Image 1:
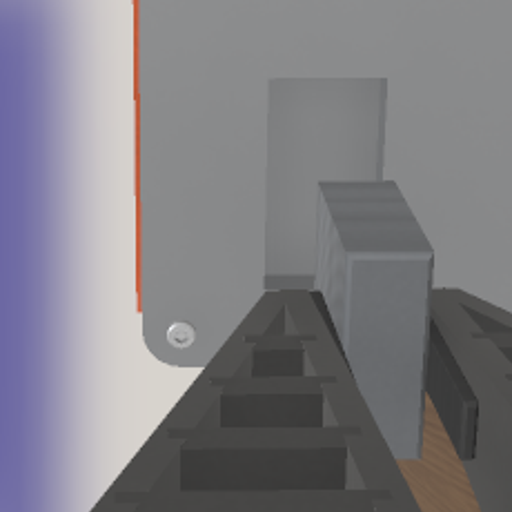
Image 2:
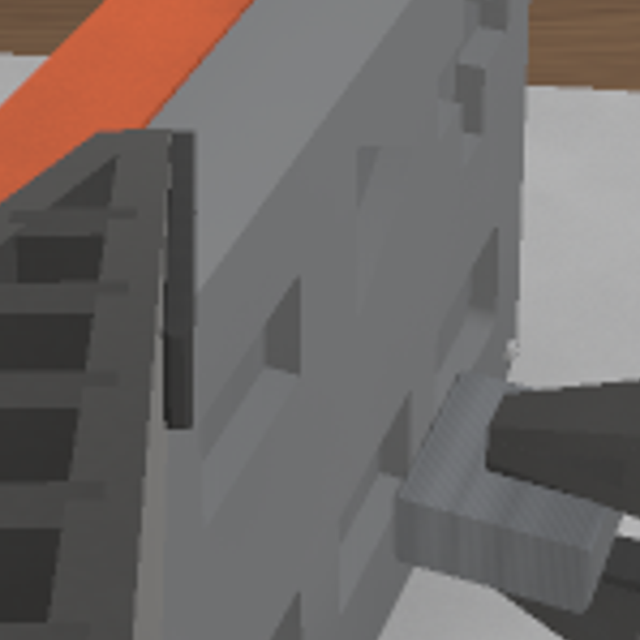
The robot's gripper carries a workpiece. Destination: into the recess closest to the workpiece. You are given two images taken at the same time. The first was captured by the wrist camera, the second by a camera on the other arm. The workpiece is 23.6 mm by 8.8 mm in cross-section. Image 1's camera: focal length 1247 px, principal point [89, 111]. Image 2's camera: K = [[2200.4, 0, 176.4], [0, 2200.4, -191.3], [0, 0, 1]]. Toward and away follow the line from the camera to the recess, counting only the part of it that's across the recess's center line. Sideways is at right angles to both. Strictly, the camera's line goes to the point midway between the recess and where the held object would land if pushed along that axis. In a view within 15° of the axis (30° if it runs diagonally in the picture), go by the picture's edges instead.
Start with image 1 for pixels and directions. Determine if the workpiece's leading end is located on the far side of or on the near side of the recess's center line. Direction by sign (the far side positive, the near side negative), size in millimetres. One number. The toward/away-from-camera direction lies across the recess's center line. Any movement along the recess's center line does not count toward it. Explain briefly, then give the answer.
Image 1: leading end at [351, 272], recess at [324, 186]
Image 2: leading end at [425, 461], recess at [253, 397]
Let g be the gap along the axis, d the offset away from image 1's camera, and s the offset to the right in image 1
s ≈ -0.8 mm
In image 1 it looks 10.7 mm out along the axis: 0.37 g + 0.93 d + 0.01 s = 10.7
In image 2 it looks 20.7 mm out along the axis: 0.95 g - 0.14 d + 0.28 s = 20.7
Solving: g = 22.4 mm, d = 2.6 mm
Answer: +2.6
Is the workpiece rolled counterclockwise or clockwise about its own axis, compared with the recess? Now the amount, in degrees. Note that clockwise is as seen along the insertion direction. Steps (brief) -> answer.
Across its leading end, its midline runs from [319, 272] to [383, 272]
Matched to the recess, that would run from [319, 272] to [383, 272]
So it's rolled about 0°
Answer: 0°
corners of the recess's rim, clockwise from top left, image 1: [268, 78], [387, 77], [377, 289], [264, 289]
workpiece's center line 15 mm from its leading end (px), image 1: [373, 329]
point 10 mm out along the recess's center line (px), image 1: [334, 213]
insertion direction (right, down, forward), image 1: [0.04, -0.29, 0.96]
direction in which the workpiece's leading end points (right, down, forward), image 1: [0.04, -0.29, 0.96]
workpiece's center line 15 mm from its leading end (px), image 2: [554, 495]
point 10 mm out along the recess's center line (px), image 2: [332, 418]
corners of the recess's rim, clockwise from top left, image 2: [299, 272], [300, 375], [203, 531], [199, 422]
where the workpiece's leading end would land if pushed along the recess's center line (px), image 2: [244, 412]
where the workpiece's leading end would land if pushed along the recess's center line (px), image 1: [325, 204]
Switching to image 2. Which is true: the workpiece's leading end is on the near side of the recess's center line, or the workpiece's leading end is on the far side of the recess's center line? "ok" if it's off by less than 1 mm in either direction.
near side
